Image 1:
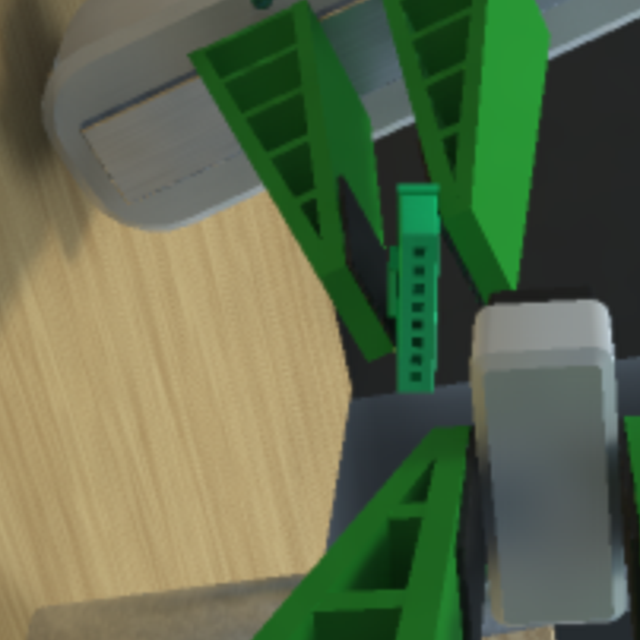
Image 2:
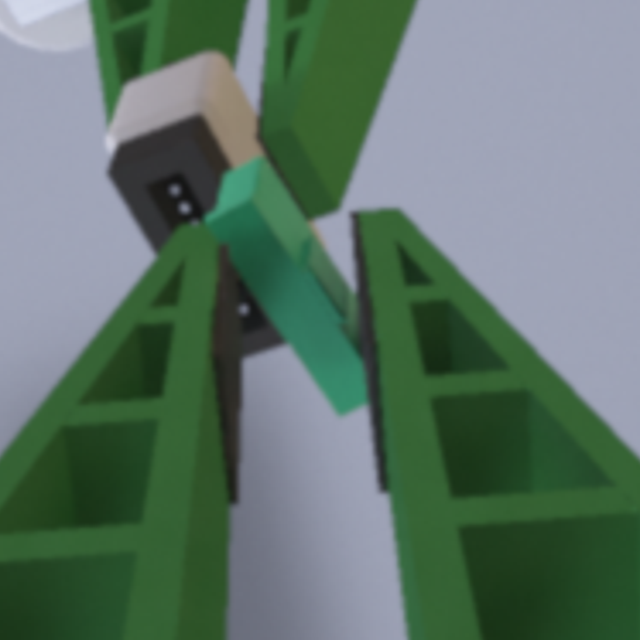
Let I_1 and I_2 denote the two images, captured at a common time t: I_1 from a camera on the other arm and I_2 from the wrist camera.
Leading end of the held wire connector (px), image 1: (417, 316)
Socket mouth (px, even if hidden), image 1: (549, 407)
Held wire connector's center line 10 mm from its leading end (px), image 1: (416, 283)
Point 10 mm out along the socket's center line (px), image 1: (548, 374)
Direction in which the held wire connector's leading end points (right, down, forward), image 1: [0.09, 0.48, -0.87]
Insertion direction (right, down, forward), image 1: [0.00, 0.39, -0.92]
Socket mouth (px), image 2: (208, 257)
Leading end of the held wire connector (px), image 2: (302, 252)
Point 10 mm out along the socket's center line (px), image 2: (198, 299)
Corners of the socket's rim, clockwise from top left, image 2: (143, 184), (181, 170), (270, 326), (233, 338)
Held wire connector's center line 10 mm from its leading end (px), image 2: (298, 290)
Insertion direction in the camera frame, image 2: [0.09, -0.48, 0.87]
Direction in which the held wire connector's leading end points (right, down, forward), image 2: [0.06, -0.35, 0.93]
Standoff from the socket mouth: 18 mm
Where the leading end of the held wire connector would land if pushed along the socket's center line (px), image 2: (312, 174)
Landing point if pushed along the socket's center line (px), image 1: (407, 371)
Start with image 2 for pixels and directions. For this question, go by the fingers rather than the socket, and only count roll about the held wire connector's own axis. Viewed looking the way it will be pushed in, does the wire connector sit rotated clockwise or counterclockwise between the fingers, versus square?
counterclockwise
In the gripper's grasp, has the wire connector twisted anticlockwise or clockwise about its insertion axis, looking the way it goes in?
Anticlockwise
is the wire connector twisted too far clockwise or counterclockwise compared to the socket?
counterclockwise
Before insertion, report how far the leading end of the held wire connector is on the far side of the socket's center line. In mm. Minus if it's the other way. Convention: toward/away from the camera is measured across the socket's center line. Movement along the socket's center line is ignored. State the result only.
-16
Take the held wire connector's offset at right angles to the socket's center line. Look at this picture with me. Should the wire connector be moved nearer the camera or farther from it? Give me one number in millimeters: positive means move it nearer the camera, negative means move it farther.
-16 mm
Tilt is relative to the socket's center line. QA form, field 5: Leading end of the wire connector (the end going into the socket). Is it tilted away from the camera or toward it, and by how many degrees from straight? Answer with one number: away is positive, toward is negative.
8°
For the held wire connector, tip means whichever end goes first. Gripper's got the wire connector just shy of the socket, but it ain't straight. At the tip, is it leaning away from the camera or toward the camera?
Away
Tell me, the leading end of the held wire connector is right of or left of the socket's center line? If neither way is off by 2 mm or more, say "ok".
Right
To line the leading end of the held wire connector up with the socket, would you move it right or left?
Left
